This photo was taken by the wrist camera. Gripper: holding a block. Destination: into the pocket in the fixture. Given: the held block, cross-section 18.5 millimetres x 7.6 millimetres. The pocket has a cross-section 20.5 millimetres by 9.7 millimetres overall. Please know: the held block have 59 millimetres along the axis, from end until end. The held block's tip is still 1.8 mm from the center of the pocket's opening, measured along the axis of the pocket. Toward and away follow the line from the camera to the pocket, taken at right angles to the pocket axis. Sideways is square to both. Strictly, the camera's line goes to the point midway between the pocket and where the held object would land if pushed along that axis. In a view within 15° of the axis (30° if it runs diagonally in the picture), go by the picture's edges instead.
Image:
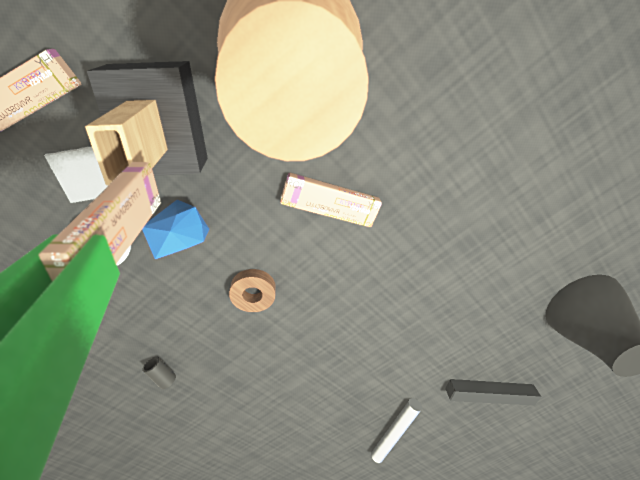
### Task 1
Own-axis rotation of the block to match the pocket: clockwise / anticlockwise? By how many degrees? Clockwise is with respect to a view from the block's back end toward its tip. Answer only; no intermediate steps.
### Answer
anticlockwise, 1.7 degrees
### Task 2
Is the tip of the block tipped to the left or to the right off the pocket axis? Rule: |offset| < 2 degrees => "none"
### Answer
none
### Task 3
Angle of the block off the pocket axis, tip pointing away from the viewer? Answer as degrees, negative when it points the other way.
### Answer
-5.6
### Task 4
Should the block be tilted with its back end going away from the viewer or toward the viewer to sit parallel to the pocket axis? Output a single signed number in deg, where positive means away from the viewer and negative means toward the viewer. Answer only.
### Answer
-5.6
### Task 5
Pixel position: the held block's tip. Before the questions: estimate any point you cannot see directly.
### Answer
(146, 182)
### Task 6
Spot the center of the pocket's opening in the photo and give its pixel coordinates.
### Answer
(113, 156)
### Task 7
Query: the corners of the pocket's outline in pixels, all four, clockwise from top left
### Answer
(91, 130), (118, 129), (133, 180), (109, 181)
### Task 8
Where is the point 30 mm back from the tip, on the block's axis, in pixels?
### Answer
(112, 223)
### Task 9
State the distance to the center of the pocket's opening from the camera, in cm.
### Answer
17.3 cm
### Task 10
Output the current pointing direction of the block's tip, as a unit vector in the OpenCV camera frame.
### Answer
[0.00, -0.57, 0.82]
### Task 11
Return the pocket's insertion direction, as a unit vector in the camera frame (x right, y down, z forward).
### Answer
[-0.08, -0.52, 0.85]
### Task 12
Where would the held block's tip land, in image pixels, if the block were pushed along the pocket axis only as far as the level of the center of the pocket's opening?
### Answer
(148, 181)
